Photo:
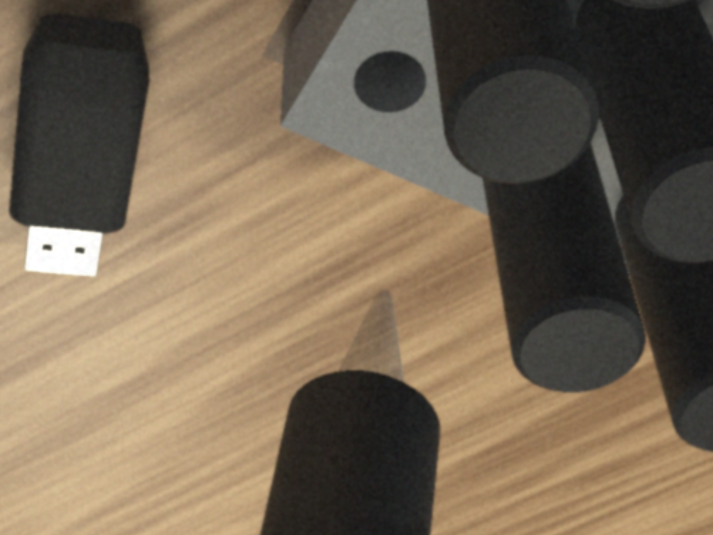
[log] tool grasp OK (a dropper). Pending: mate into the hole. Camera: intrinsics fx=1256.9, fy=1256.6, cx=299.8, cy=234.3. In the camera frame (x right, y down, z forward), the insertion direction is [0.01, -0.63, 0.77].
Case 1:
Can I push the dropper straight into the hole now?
Not yet. Tilt the dropper's rear end 8 degrees right, pivoting on its tip. Move the dropper 2.5 mm right and 2.6 mm towards the camera. Then guide it straight in.
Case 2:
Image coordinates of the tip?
(383, 296)
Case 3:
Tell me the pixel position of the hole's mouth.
(390, 82)
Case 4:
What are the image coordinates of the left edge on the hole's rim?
(353, 84)
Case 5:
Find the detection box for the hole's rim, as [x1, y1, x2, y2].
[353, 50, 426, 112]
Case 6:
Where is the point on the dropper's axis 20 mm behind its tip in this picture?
(362, 428)
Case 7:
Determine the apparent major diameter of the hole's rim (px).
73
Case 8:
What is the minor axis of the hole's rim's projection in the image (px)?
62
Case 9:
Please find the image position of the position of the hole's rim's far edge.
(391, 112)
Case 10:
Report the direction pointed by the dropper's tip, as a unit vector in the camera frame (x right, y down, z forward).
[0.16, -0.63, 0.76]
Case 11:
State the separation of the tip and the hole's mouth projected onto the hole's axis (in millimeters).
40.7
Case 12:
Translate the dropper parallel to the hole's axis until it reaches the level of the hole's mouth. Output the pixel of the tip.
(372, 99)
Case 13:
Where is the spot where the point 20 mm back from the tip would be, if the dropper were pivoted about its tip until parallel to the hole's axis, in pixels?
(391, 429)
